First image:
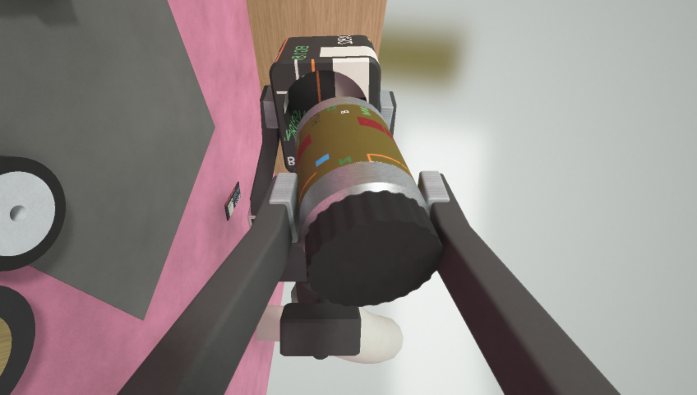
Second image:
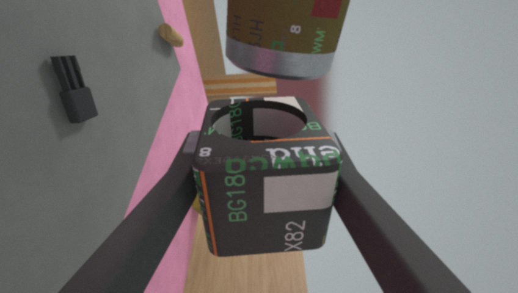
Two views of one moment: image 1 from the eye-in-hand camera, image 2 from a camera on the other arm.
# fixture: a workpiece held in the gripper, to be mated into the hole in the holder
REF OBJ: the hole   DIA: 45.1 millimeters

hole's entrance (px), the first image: x=326, y=114
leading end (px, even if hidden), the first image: x=341, y=138
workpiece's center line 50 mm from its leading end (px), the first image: x=360, y=211
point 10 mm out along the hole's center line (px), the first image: x=325, y=122
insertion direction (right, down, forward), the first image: [-0.03, -0.63, 0.78]
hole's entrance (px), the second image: x=258, y=117
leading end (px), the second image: x=277, y=64
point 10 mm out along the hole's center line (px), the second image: x=258, y=96
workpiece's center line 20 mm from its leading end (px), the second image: x=286, y=9
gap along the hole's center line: 24 mm
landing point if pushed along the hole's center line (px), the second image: x=275, y=117
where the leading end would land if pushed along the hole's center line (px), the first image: x=340, y=116
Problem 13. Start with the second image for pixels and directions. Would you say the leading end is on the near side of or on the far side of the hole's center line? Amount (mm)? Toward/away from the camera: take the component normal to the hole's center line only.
near side, 1 mm
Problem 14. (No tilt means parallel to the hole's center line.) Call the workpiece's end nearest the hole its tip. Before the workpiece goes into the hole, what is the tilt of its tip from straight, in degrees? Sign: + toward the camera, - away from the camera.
-2°
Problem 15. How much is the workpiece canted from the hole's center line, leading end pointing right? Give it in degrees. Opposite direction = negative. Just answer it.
-7
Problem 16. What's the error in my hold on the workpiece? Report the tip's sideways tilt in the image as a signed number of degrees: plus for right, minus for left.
-7°
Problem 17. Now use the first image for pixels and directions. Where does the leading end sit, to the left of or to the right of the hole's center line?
right
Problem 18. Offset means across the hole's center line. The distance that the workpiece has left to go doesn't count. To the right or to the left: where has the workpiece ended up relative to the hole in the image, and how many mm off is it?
To the right, 8 mm
